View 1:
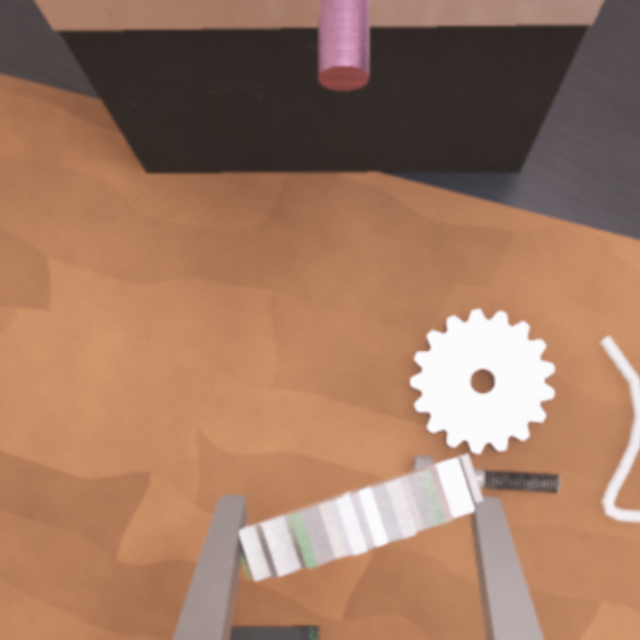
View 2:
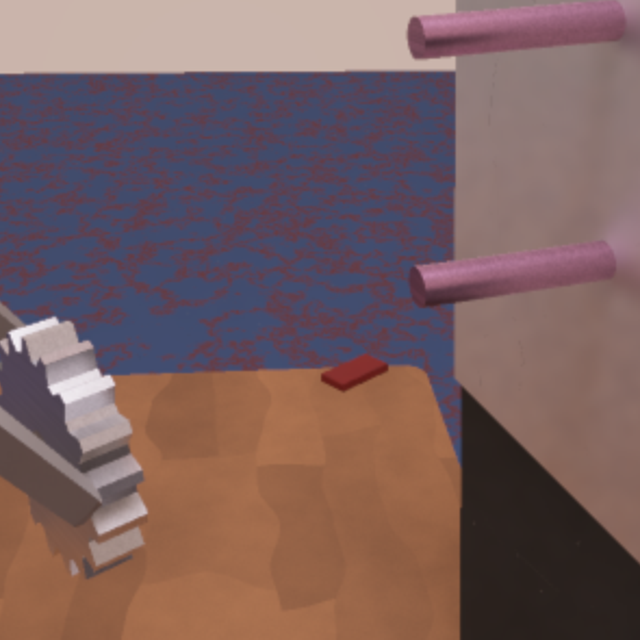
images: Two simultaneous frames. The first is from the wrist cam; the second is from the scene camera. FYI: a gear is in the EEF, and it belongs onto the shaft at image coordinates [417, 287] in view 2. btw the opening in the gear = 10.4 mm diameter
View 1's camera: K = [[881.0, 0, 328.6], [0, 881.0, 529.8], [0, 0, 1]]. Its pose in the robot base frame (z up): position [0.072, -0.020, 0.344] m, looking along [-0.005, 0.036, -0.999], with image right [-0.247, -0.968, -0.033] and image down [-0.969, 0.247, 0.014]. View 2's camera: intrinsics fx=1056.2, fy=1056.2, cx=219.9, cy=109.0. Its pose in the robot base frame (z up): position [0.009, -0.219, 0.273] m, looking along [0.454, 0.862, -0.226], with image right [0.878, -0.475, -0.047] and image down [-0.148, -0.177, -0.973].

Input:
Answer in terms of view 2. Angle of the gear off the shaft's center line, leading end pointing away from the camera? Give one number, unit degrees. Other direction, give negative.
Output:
15.4
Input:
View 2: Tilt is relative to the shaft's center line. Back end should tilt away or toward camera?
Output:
away
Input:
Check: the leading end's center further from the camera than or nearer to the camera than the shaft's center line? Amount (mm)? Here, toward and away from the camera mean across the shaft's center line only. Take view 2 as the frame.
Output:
further, 9.1 mm
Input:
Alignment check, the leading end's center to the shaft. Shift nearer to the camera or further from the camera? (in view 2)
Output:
nearer
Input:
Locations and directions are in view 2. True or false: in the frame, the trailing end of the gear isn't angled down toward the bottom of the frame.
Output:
False
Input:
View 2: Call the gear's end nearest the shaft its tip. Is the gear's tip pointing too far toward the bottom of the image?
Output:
No
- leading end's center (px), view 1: (349, 493)
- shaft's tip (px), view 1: (343, 78)
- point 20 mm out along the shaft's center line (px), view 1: (342, 184)
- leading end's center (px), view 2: (88, 436)
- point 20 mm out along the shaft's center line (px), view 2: (335, 299)
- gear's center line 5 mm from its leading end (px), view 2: (67, 444)
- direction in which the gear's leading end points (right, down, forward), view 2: [0.84, -0.20, 0.50]
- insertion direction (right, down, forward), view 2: [0.97, -0.10, 0.22]
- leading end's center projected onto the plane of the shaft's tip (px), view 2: (420, 380)
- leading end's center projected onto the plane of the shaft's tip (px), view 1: (351, 131)
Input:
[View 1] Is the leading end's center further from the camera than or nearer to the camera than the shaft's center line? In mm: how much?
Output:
further, 22.7 mm
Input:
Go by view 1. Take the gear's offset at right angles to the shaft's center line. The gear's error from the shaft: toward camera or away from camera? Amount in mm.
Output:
Away from camera, 22.7 mm.
